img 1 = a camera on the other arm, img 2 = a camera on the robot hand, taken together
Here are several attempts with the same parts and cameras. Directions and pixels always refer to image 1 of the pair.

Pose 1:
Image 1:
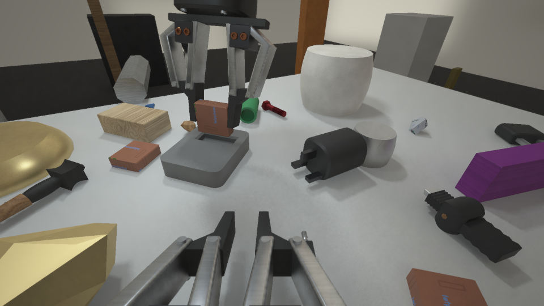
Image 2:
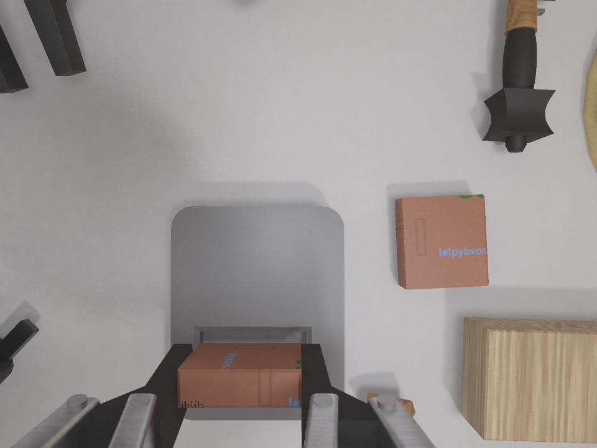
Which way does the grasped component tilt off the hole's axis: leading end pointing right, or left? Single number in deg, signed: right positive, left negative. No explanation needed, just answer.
0
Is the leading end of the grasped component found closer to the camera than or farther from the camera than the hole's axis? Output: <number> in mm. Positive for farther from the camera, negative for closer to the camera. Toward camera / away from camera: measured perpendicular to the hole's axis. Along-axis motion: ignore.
0.0
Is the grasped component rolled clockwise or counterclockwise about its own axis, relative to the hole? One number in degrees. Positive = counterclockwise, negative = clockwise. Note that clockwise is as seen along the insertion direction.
0
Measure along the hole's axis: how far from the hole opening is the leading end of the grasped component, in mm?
6.6 mm

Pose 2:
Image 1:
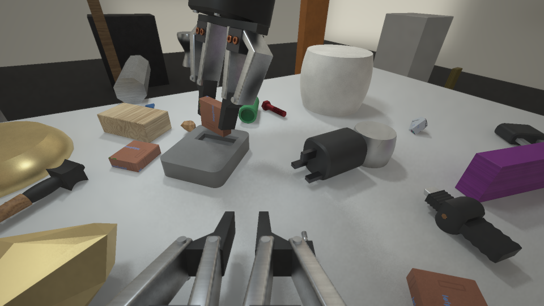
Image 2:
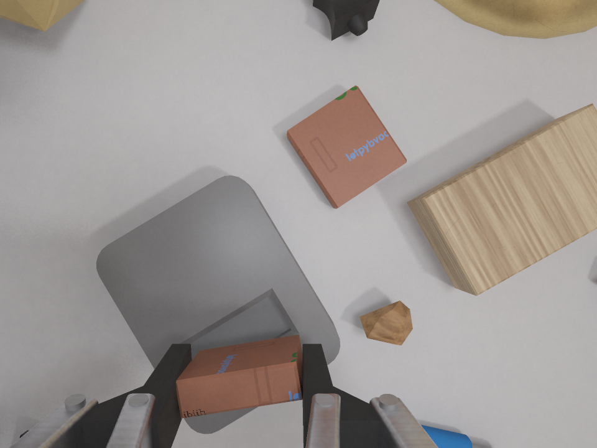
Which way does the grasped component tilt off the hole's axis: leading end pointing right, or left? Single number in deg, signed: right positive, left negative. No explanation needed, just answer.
-2
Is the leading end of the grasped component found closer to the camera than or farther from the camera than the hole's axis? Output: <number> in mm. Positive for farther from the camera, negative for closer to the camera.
7.7
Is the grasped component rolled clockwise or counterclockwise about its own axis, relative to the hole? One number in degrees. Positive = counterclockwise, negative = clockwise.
-21
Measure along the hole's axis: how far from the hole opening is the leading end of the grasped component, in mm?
5.0 mm
